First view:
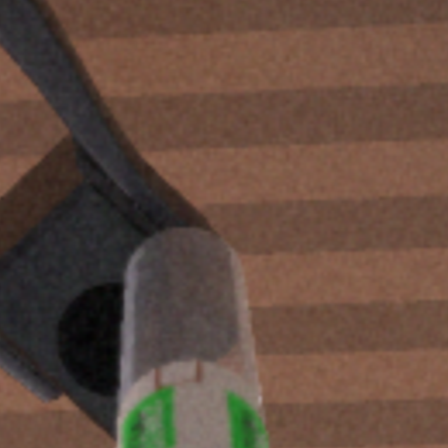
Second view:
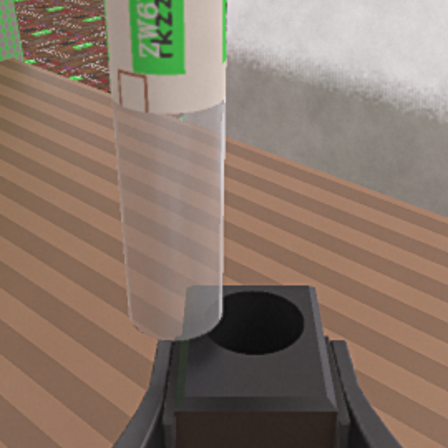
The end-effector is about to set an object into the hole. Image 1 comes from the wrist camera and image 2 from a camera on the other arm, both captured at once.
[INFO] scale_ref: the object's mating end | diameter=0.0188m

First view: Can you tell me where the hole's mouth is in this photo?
(120, 341)
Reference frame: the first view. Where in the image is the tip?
(184, 279)
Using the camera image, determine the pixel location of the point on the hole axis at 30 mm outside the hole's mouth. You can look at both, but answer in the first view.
(115, 429)
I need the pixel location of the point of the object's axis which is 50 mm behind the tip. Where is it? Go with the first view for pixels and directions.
(191, 441)
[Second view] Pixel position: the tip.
(175, 314)
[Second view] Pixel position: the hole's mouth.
(253, 320)
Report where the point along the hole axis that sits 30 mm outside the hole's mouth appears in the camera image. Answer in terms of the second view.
(256, 192)
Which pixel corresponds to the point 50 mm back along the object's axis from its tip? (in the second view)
(168, 70)
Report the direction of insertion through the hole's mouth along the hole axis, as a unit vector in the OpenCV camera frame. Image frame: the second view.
[0.00, 0.84, 0.54]
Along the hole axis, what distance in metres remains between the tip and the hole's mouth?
0.0029 m
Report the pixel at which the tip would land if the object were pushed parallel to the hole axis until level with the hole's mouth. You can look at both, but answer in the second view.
(176, 325)
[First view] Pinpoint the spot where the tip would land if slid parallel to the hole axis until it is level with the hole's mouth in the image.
(184, 272)
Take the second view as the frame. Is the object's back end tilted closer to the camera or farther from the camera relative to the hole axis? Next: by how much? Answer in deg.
farther, 1°
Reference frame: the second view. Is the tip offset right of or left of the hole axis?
left
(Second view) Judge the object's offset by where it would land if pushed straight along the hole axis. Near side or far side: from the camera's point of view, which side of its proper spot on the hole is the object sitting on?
Near side
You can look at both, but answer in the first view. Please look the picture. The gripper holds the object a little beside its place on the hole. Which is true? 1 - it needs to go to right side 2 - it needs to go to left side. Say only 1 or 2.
2
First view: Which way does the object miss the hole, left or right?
right
